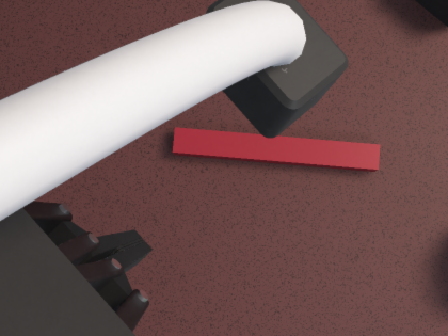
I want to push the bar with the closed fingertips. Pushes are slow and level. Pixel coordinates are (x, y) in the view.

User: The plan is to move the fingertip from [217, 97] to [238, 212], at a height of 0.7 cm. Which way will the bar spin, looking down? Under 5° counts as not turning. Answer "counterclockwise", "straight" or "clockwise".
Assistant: counterclockwise
